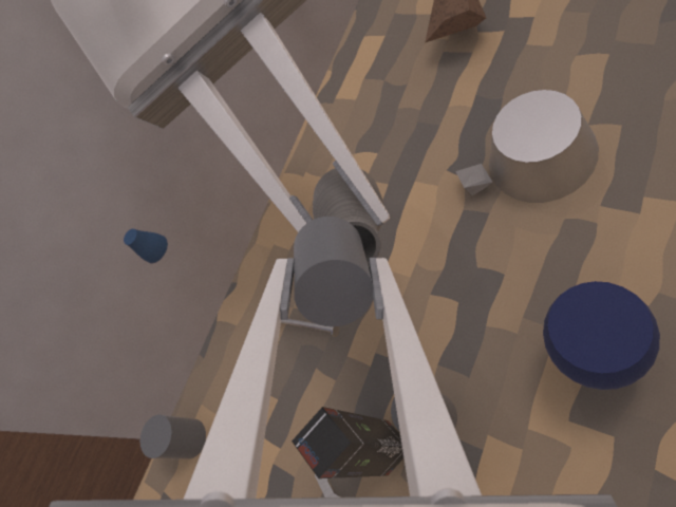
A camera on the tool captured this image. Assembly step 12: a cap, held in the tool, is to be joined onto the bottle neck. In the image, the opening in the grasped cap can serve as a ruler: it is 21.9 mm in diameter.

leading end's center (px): [327, 246]
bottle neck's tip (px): [354, 246]
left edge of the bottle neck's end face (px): [328, 248]
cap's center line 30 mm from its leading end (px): [333, 291]
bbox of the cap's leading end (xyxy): [293, 216, 361, 275]
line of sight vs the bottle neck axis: 22°
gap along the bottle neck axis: 1.9 mm
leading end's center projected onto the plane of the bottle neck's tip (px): [327, 245]
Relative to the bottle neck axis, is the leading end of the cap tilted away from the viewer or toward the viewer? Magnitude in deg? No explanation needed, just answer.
toward, 7°
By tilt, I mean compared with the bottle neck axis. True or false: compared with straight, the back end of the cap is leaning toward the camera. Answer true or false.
false
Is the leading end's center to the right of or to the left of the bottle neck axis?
left
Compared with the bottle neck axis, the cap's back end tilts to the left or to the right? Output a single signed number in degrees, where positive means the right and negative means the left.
2
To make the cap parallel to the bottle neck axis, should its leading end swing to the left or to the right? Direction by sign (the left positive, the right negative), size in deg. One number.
-2
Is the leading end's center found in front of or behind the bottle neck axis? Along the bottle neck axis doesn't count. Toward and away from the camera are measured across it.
in front
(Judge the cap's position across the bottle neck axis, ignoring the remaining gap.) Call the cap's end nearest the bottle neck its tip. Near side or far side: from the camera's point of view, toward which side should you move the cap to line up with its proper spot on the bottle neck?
Far side
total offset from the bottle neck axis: 9.8 mm
